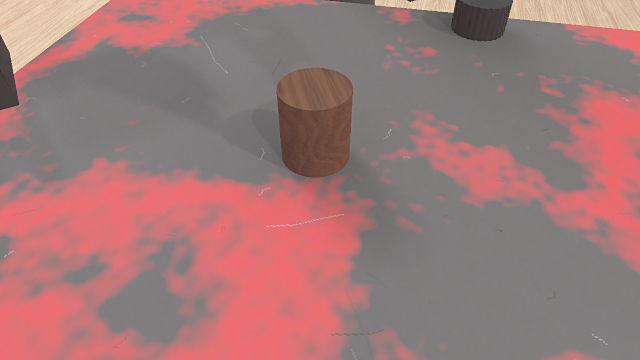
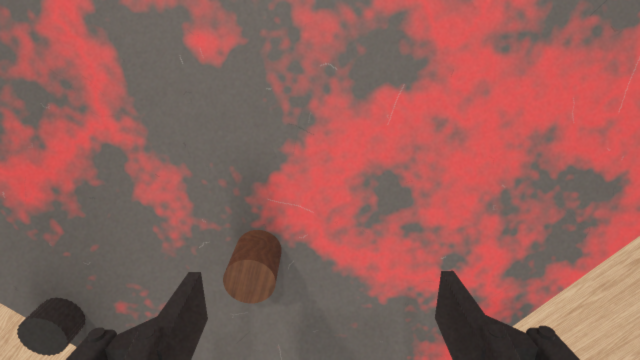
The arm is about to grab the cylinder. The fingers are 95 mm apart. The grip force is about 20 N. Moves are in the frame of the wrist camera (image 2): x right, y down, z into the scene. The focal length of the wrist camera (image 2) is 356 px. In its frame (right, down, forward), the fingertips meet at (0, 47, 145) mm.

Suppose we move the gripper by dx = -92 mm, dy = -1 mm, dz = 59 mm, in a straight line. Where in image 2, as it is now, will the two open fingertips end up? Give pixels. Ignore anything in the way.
(78, 260) and (243, 259)

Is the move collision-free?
No
